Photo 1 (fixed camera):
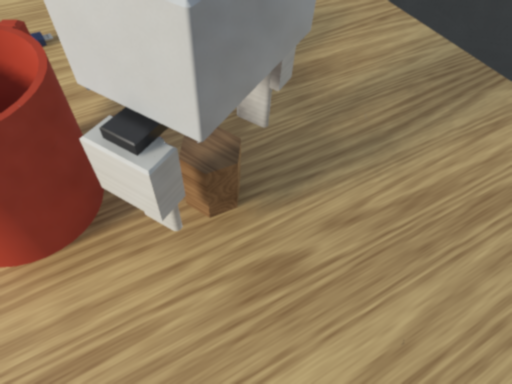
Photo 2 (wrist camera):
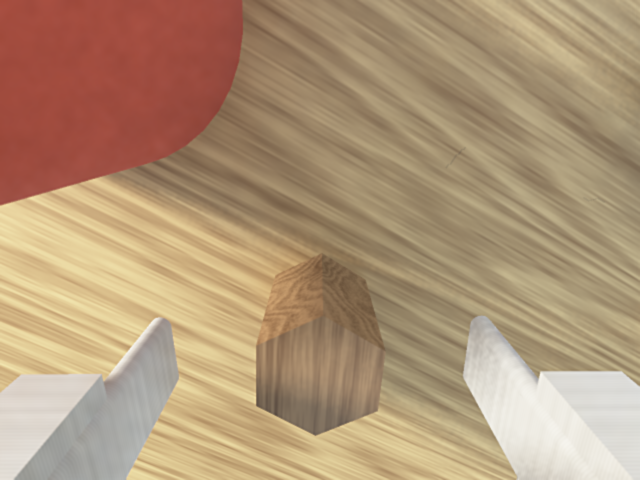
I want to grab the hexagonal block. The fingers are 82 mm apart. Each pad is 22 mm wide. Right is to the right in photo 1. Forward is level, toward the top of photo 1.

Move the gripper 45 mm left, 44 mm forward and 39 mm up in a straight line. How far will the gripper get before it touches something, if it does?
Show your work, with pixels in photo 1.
Path of the gripper's tip: (213, 164) to (132, 54)
Height above the table: 28 mm to 67 mm
After 41 mm, a finger hits the mug at (33, 93).
Answer: About 41 mm
